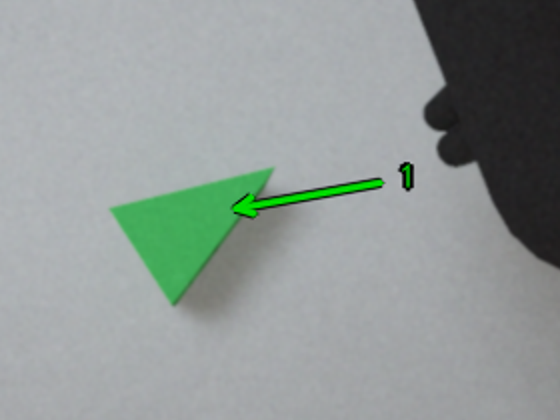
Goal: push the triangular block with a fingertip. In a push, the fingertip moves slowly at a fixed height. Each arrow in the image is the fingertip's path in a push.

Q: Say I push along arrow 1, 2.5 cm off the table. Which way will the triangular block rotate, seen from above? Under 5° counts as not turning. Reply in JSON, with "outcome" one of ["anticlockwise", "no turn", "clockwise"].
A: {"outcome": "anticlockwise"}
